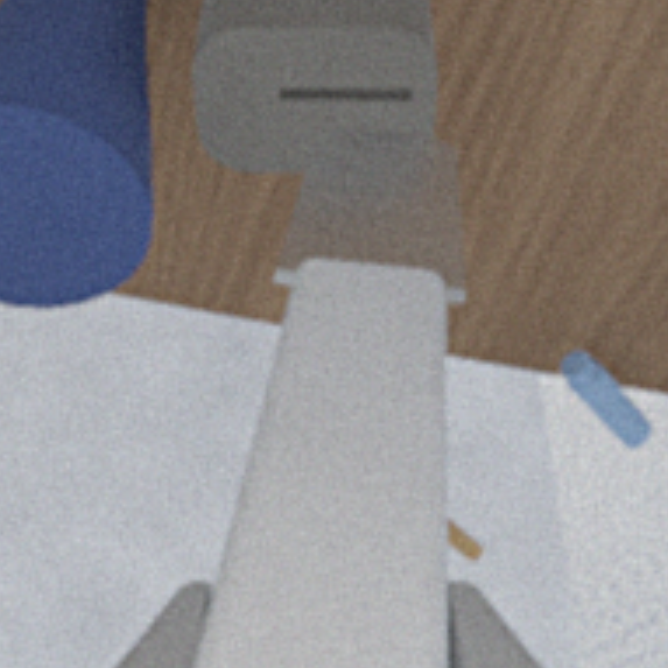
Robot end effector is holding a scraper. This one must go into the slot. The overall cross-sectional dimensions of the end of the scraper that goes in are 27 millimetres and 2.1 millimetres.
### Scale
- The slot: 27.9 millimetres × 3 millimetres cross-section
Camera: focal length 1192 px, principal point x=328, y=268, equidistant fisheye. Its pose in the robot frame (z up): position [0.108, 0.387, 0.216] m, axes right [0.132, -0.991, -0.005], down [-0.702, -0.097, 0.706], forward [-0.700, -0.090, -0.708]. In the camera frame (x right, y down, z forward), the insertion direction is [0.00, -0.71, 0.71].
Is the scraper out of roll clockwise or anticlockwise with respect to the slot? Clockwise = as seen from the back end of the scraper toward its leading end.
clockwise

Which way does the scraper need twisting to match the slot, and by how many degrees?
Counterclockwise, 4°

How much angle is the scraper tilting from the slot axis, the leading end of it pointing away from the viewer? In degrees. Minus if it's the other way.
21

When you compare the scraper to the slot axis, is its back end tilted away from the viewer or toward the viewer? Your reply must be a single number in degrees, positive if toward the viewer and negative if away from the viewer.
21

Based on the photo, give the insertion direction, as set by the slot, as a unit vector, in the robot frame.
[0.00, 0.00, -1.00]

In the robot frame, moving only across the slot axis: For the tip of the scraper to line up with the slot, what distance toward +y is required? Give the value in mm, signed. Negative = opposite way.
8

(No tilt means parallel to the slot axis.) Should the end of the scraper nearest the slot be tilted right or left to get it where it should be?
left

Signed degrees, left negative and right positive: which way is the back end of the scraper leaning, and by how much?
-3°

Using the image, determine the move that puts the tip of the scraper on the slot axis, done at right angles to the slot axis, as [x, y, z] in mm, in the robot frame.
[-3.7, 7.8, 0.0]

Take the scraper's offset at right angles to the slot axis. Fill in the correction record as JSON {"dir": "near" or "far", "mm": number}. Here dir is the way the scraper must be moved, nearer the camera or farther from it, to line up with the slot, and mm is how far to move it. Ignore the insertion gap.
{"dir": "far", "mm": 2}

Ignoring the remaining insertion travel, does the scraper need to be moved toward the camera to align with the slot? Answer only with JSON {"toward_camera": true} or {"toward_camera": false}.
{"toward_camera": false}

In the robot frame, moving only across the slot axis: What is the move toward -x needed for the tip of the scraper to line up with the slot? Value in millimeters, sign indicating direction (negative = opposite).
4

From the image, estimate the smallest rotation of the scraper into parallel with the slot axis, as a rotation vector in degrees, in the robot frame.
[7, -20, 0]
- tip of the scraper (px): x=388, y=133
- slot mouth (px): x=346, y=94
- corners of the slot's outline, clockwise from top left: x=279, y=89, x=412, y=89, x=412, y=100, x=280, y=100
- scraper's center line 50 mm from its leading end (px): x=377, y=225
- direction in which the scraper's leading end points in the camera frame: [0.08, -0.40, 0.91]
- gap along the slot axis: 16 mm
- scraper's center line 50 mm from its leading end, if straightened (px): x=397, y=318
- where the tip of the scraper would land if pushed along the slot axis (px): x=385, y=84
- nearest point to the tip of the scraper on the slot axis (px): x=346, y=143
